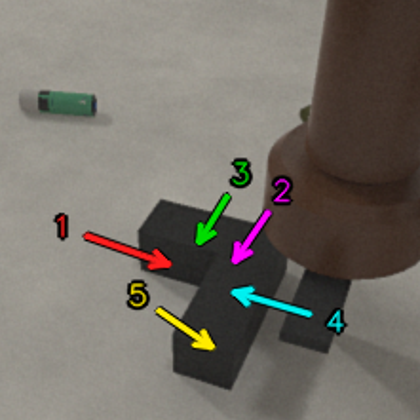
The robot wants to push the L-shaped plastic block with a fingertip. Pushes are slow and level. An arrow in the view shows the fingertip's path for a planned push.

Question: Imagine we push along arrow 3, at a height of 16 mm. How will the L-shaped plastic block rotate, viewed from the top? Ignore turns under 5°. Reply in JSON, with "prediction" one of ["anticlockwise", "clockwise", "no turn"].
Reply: {"prediction": "anticlockwise"}

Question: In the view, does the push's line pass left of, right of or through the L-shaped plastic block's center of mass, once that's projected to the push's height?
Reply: Left of it

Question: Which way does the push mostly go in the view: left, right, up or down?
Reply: down
